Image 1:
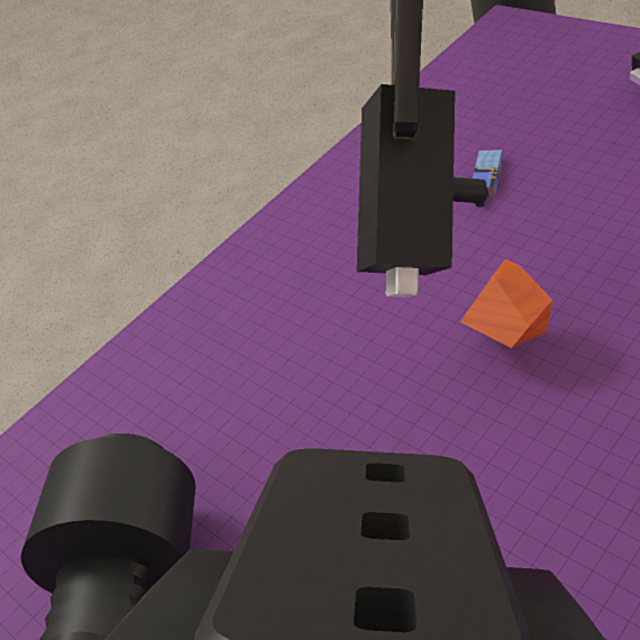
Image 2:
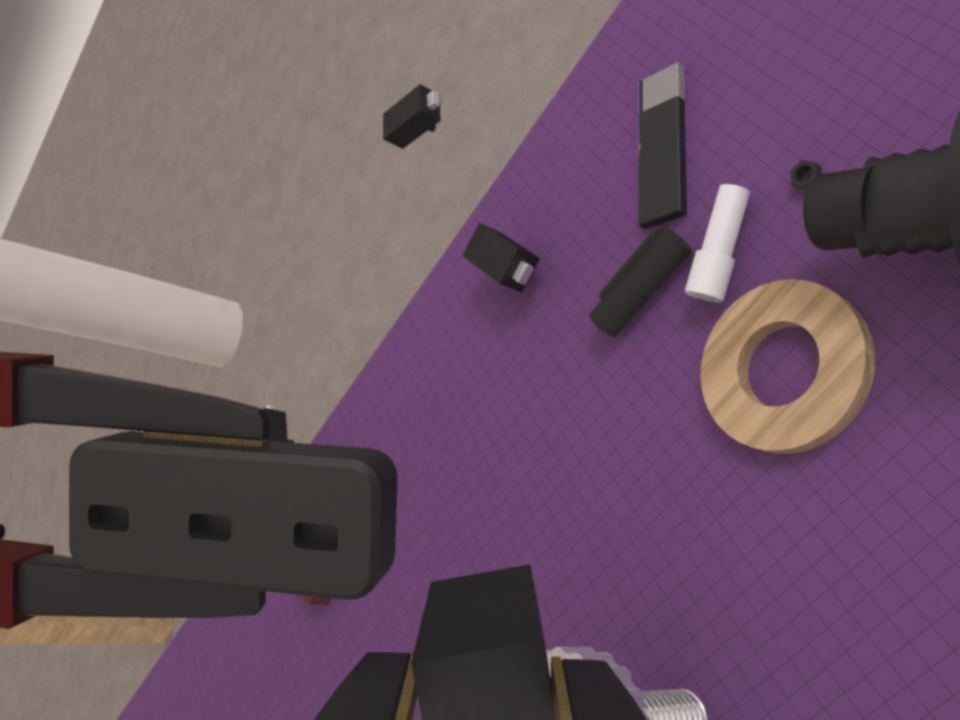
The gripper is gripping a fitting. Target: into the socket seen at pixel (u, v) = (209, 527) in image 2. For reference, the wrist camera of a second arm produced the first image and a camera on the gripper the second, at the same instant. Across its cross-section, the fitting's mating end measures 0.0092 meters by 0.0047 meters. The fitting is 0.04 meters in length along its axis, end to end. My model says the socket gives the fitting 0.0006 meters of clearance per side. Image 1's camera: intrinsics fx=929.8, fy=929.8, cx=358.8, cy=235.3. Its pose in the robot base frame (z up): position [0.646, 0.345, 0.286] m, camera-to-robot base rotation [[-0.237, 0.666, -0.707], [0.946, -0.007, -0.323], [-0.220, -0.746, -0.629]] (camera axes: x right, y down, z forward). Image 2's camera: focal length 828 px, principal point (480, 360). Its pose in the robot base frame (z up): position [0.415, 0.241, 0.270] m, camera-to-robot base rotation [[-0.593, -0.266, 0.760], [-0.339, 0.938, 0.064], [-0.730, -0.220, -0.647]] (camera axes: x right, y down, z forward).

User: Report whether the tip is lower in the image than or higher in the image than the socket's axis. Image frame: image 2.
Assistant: Lower
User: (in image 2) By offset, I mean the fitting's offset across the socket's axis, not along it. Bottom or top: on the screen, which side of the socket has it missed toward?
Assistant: bottom
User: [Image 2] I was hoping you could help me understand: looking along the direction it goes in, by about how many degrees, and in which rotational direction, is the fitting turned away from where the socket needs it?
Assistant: 13.0° counterclockwise
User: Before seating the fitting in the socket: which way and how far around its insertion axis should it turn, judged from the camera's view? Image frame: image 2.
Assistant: clockwise 13.0°
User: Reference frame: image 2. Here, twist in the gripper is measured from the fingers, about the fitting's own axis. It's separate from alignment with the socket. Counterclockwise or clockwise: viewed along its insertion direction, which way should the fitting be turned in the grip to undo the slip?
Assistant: It should be turned clockwise in the grip.
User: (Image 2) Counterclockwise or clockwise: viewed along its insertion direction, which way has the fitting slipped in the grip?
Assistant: It has slipped counterclockwise in the grip.
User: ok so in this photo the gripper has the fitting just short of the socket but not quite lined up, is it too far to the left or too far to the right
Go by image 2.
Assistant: too far to the right
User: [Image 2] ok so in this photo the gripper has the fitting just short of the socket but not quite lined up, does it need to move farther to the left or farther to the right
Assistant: farther to the left
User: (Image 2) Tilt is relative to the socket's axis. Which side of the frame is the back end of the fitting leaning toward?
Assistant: Right
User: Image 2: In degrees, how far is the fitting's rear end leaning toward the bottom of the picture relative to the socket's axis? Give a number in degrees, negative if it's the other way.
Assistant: -0.9
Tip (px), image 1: (401, 295)
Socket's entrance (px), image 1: (385, 525)
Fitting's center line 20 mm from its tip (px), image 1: (404, 197)
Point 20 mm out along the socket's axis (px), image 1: (393, 367)
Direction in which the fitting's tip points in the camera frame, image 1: [-0.03, 0.99, -0.13]
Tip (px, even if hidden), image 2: (488, 603)
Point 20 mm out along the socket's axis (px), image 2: (162, 553)
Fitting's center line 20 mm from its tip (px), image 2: (487, 645)
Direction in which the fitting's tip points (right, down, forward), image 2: [0.02, -0.05, 1.00]
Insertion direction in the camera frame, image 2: [0.16, -0.07, 0.98]
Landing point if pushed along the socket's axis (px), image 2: (505, 563)
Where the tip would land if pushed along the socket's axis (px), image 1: (395, 415)
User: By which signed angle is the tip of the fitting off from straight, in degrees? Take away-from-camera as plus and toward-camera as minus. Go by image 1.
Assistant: -8.2°
